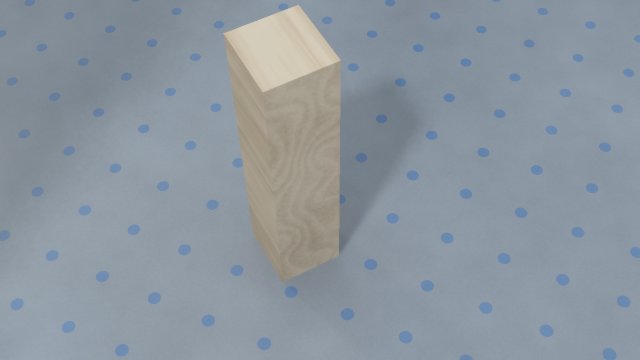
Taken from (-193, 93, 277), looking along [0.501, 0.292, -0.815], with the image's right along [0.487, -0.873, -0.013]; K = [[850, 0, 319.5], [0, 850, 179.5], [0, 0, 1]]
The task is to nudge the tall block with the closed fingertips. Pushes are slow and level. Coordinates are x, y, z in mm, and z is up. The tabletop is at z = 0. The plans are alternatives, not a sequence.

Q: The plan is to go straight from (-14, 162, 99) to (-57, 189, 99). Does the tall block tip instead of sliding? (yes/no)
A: yes

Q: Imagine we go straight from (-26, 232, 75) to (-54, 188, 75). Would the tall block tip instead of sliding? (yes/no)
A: yes
